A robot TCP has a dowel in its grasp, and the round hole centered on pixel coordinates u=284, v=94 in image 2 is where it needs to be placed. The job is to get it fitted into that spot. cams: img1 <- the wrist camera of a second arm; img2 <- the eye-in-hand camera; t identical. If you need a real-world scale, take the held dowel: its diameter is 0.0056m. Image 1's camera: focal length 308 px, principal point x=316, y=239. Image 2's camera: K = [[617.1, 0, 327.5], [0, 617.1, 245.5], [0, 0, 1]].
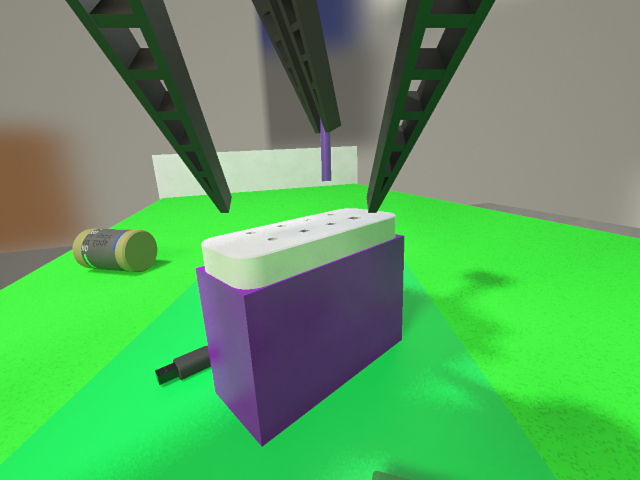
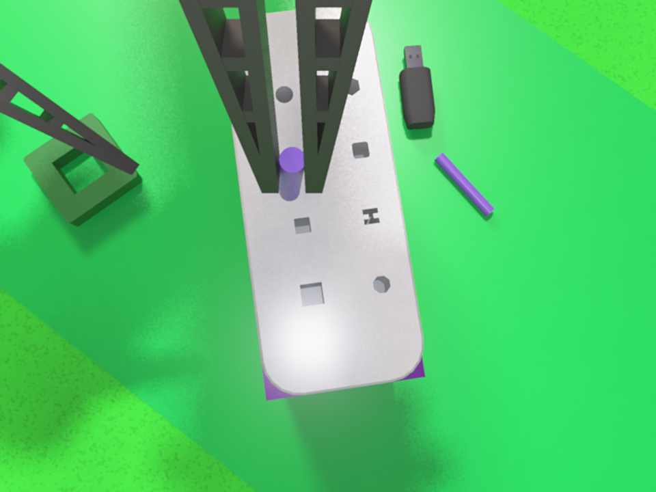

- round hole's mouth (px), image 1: x=272, y=239
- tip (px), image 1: x=326, y=181
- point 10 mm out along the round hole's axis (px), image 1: x=271, y=220
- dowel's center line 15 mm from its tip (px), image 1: x=326, y=154
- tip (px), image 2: x=289, y=191
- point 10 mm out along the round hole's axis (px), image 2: x=282, y=81
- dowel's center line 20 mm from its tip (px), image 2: x=290, y=175
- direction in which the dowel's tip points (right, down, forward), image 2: [-0.08, 0.09, 0.99]
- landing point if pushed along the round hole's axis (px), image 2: x=292, y=211
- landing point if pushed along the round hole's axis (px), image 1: x=328, y=226
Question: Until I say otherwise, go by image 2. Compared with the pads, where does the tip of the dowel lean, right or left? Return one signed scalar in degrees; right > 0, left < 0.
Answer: -5
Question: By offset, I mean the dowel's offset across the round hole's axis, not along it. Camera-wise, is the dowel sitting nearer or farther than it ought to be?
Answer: nearer
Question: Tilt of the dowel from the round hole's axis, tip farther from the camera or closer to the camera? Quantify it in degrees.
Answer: 4° farther
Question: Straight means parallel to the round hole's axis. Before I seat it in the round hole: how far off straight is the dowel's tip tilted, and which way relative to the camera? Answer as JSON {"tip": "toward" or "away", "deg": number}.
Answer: {"tip": "away", "deg": 4}
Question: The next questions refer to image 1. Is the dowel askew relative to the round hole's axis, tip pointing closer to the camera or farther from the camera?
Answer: closer
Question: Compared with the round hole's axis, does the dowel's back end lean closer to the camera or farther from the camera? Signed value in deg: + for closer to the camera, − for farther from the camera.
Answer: -4
